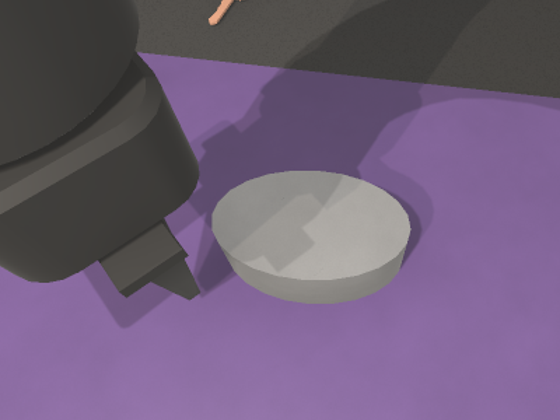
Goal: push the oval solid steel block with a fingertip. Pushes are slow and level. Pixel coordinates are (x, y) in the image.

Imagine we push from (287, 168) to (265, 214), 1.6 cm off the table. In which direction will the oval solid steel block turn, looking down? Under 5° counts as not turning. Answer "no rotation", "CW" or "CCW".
CCW
